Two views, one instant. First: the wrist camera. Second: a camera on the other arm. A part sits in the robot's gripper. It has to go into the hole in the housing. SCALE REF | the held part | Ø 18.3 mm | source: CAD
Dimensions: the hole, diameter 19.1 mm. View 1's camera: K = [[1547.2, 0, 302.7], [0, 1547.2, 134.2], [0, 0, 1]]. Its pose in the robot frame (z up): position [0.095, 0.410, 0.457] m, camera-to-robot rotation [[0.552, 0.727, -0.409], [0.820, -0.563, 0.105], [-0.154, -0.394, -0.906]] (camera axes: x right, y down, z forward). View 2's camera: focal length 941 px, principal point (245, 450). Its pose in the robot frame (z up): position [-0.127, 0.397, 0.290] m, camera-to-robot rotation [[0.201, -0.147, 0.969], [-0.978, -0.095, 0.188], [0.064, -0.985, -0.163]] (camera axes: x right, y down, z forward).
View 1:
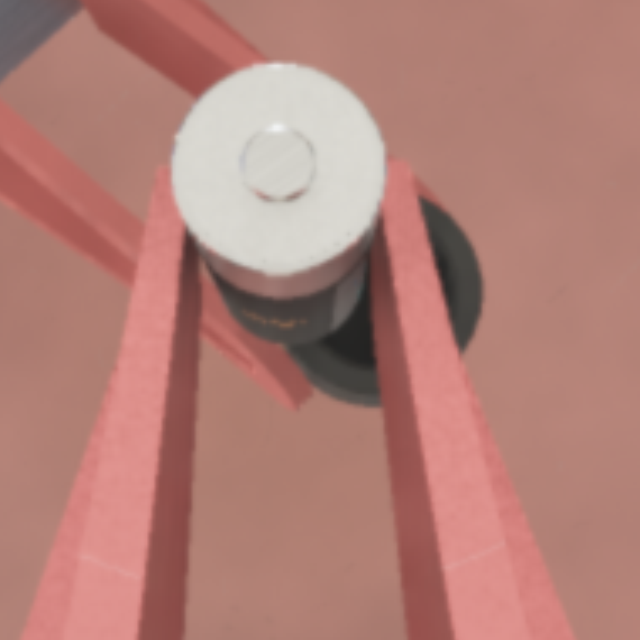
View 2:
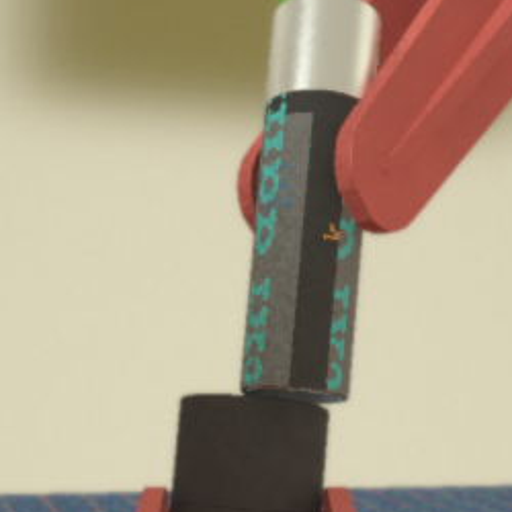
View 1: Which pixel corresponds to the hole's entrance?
(377, 288)

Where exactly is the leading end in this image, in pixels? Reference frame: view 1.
(289, 272)

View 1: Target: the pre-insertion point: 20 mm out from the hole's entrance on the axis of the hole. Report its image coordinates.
(384, 265)

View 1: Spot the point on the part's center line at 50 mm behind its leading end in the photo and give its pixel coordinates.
(282, 198)

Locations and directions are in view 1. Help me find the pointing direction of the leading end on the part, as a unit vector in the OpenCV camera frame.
[0.01, 0.22, 0.97]

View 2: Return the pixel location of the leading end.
(293, 396)

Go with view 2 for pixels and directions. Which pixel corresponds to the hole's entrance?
(255, 404)

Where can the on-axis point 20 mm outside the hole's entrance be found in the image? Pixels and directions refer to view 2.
(265, 292)

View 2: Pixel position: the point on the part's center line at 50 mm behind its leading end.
(319, 105)

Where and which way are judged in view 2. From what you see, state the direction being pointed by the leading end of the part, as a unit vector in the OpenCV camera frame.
[-0.09, 0.99, -0.07]

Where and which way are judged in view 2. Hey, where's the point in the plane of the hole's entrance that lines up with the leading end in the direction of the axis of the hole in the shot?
(293, 401)

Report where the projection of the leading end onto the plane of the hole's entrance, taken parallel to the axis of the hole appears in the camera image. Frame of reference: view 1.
(289, 272)

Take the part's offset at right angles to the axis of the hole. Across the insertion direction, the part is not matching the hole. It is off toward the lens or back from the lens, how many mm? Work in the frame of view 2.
Toward the lens, 9.2 mm.

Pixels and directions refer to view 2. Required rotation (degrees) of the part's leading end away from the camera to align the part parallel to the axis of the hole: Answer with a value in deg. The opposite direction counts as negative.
1

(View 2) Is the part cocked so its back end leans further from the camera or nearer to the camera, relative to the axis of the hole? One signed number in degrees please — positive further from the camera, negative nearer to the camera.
1

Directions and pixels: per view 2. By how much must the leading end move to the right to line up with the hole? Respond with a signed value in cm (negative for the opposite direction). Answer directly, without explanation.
-0.65

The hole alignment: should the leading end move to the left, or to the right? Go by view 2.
left
